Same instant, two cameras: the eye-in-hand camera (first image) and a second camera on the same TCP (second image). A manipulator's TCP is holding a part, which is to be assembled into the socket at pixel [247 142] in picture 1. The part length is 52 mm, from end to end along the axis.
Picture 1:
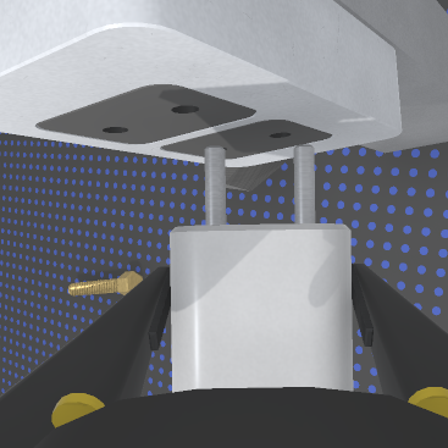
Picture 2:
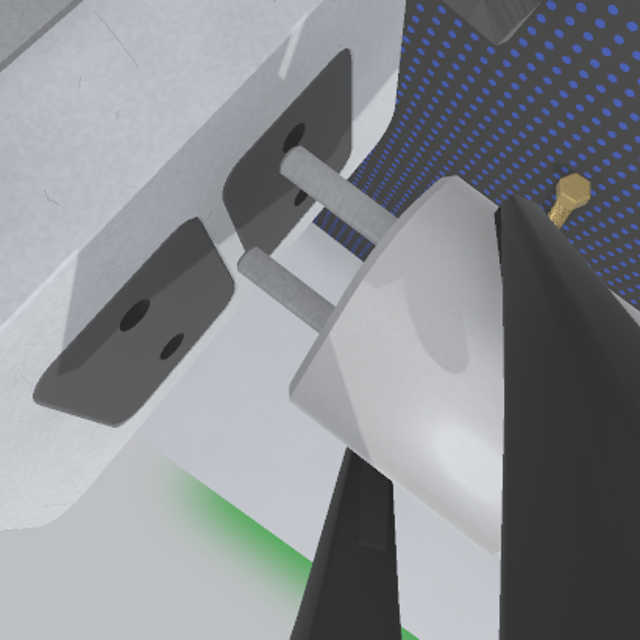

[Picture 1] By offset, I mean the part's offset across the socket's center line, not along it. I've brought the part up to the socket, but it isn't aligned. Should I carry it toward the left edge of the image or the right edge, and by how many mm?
The left edge, 3 mm
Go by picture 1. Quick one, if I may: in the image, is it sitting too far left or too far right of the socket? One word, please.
right
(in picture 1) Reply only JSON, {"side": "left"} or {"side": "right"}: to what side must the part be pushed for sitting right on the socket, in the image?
{"side": "left"}
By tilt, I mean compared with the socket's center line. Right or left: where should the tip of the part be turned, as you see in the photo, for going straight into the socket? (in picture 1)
left
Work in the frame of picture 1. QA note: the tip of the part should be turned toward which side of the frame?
Left
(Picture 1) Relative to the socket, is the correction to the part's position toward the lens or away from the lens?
Away from the lens
